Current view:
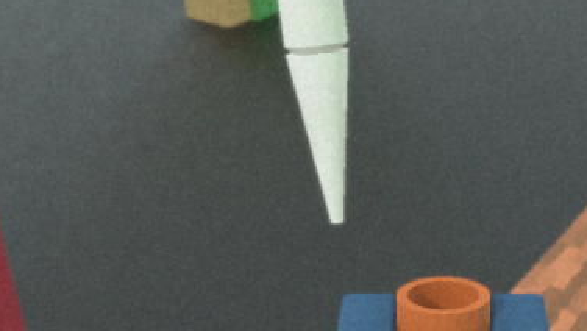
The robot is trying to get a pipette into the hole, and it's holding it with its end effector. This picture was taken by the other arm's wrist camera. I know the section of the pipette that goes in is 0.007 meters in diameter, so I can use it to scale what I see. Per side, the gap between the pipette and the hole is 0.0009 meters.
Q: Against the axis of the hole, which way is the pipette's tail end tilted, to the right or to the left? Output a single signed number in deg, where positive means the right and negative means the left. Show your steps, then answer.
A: Tip at [337, 221]
20 mm back along its center line: [317, 55]
If it were straight, that would be at [332, 54]
The difference has a component of 15.1 px to the left
At about 8.78 px/mm, that's 15.1 / 8.78 = 1.7 mm
Its tail end leans asin(1.7 / 20) = 5° that way, so its tip points to the right
Answer: -5
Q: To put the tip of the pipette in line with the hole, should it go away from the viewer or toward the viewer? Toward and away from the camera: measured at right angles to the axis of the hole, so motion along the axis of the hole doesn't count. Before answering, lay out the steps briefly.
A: Tip at [337, 221], hole at [443, 294]
Gap along the axis ≈ 9.2 mm
Pushed straight in, it lands at [339, 293]
Its miss has a component of 3.6 px away from the viewer
Scale that way ≈ 3.22 px/mm
Offset = 3.6 / 3.22 = 1.1 mm
Answer: Toward
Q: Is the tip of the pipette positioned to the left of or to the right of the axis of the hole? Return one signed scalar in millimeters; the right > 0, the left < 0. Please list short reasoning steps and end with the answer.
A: Tip at [337, 221], hole at [443, 294]
Gap along the axis ≈ 9.2 mm
Pushed straight in, it lands at [339, 293]
Its miss has a component of 104.0 px to the left
Scale that way ≈ 8.23 px/mm
Offset = 104.0 / 8.23 = 12.6 mm
Answer: -12.6
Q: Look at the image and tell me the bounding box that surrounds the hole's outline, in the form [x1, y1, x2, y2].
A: [406, 281, 479, 309]
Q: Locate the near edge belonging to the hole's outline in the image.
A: [445, 309]
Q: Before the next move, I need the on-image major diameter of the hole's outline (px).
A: 73
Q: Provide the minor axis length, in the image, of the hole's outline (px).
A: 29
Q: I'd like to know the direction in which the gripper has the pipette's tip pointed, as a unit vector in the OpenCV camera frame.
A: [0.09, 0.97, 0.21]
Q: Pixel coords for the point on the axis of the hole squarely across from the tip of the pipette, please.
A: [443, 222]
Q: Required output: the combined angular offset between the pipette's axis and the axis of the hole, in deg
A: 5
